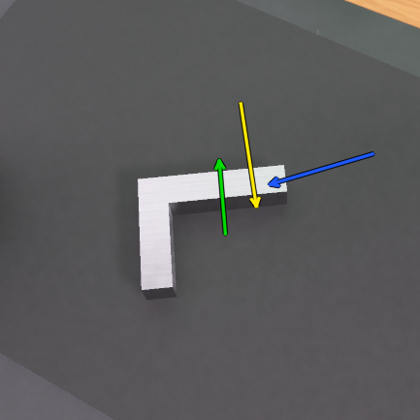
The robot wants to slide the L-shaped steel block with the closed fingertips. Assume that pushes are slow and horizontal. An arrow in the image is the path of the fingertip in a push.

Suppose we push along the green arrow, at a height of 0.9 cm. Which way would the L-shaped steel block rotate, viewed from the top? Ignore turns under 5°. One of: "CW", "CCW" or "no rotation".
CCW
